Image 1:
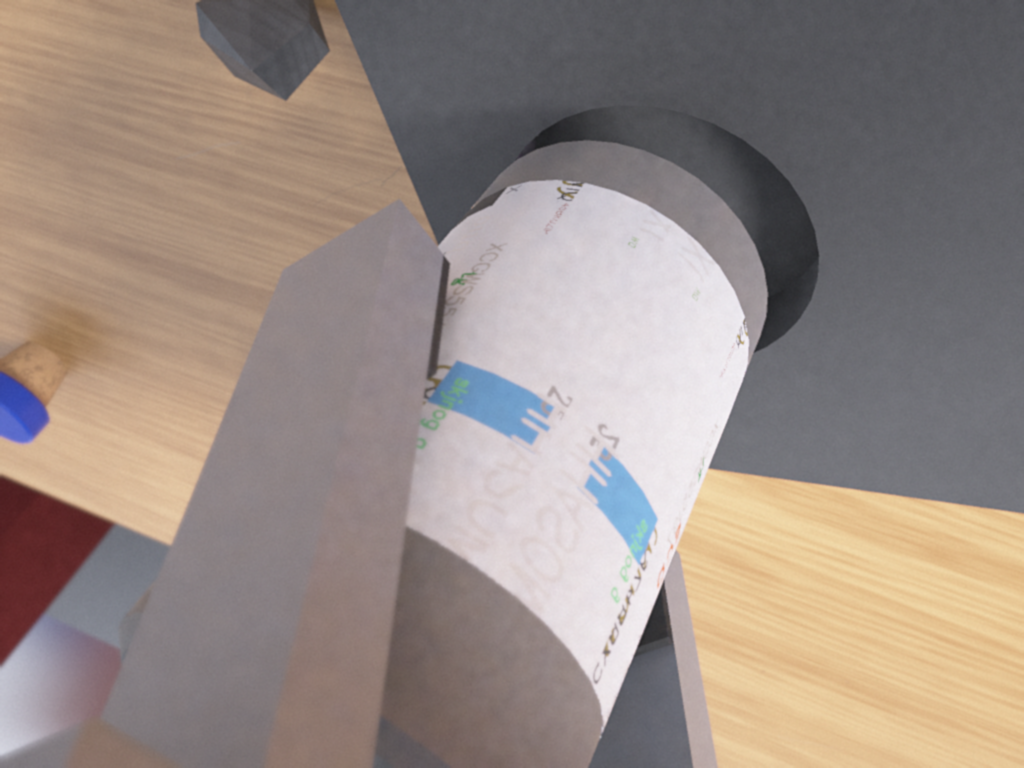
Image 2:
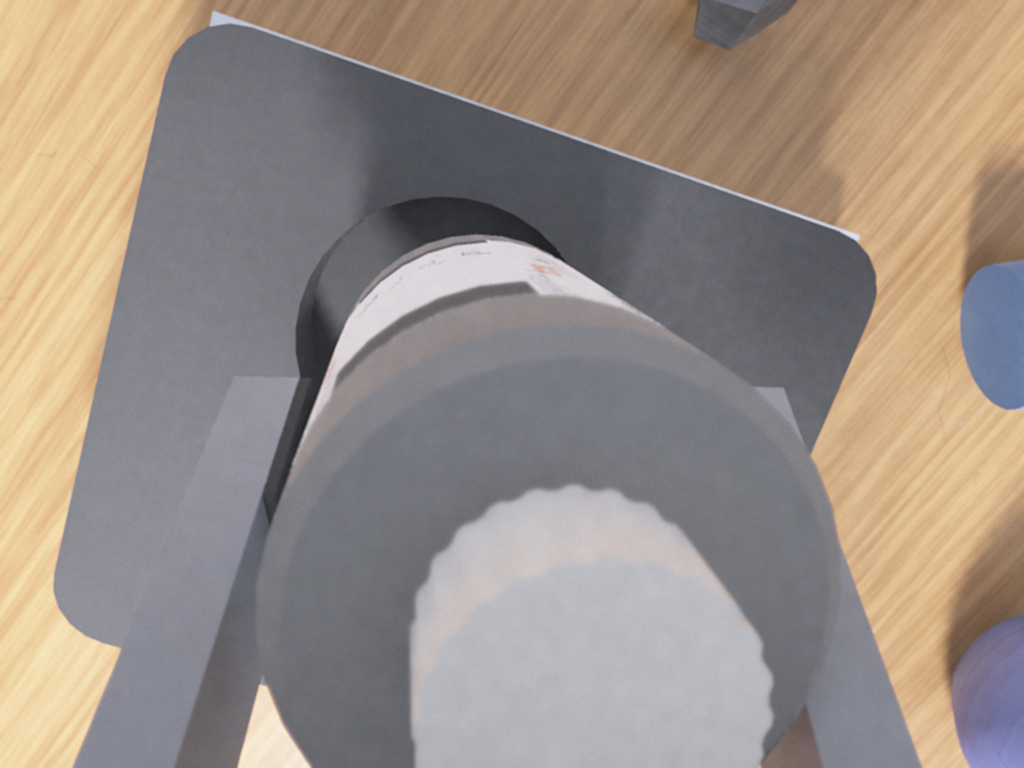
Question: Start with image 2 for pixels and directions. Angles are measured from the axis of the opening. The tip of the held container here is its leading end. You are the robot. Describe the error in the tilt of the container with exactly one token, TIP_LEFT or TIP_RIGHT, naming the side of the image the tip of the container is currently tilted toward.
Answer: TIP_LEFT

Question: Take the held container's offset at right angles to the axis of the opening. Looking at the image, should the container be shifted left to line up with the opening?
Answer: Yes

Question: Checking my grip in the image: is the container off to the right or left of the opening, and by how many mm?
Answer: Right, 6 mm

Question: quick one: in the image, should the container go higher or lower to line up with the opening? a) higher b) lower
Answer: a

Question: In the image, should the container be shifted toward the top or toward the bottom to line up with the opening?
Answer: Toward the top

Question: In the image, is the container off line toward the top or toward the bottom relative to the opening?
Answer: Toward the bottom
